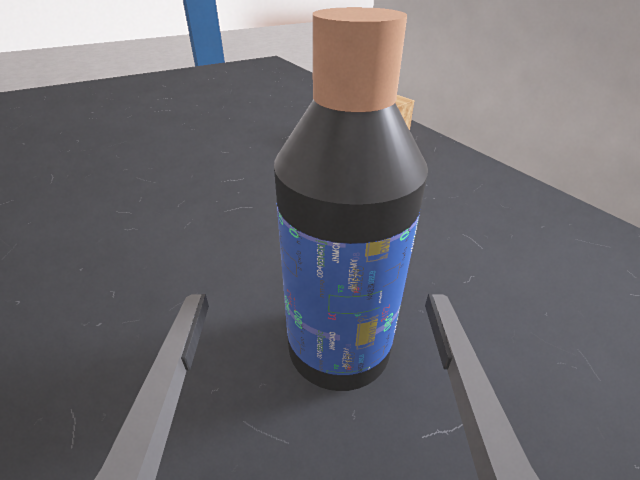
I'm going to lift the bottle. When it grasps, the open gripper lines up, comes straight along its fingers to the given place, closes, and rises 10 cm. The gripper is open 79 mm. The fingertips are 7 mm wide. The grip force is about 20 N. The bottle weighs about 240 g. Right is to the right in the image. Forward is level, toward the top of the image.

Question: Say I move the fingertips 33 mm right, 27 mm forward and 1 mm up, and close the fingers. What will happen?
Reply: A finger hits the bottle on the way in.
